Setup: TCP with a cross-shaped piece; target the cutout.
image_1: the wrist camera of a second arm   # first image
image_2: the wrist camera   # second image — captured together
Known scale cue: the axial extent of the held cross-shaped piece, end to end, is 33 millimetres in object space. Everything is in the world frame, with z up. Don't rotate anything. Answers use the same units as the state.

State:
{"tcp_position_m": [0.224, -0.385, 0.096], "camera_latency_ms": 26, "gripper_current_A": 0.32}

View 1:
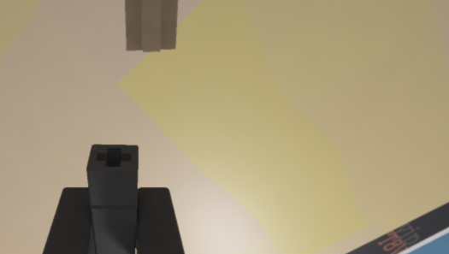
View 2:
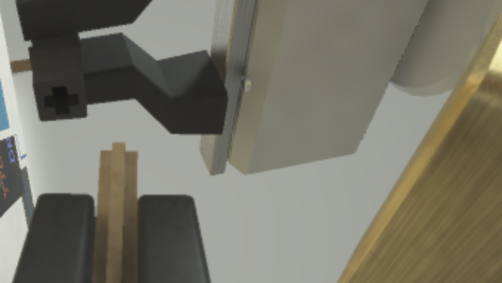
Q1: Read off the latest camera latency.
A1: 26 ms
